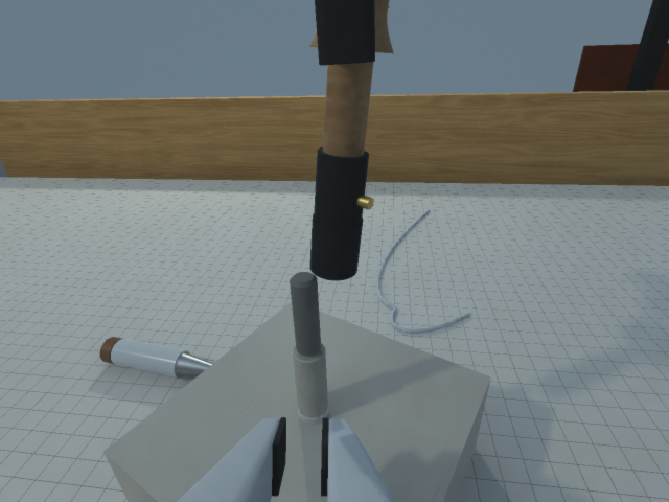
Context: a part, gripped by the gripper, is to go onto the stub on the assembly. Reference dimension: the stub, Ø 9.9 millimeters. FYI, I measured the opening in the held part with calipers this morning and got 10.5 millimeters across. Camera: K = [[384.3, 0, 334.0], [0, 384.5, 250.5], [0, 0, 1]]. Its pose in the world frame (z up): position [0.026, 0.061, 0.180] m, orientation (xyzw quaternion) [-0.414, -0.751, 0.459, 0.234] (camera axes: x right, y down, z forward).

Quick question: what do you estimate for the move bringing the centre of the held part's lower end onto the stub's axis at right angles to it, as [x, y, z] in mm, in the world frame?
[4.9, -9.7, 0.0]
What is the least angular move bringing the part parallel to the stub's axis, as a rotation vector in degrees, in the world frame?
[4, 4, 0]
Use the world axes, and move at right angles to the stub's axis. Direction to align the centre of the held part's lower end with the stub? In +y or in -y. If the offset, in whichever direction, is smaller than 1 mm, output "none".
-y
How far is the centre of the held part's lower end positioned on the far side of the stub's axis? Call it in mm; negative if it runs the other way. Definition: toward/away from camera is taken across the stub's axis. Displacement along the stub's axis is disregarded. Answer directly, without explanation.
-2
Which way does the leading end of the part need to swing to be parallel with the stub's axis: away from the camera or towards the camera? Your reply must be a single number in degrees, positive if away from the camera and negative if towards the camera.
0.5
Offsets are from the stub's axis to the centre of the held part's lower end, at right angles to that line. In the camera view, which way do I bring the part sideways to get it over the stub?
To the left
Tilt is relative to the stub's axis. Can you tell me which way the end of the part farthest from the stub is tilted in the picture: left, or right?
Right
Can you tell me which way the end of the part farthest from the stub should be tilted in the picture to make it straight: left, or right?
Left
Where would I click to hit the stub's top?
(303, 276)
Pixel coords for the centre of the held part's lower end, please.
(333, 268)
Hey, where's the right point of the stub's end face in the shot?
(313, 276)
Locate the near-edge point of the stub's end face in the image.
(303, 282)
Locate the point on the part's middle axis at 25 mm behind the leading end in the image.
(339, 200)
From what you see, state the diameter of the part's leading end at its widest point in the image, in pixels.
47
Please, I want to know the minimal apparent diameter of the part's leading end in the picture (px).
24
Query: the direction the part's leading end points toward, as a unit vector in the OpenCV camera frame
[-0.07, 0.89, 0.46]
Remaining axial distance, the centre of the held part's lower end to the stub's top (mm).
4 mm
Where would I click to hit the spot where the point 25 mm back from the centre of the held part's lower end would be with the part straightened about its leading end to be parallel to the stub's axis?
(331, 200)
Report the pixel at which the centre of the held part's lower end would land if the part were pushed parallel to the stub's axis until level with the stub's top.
(333, 278)
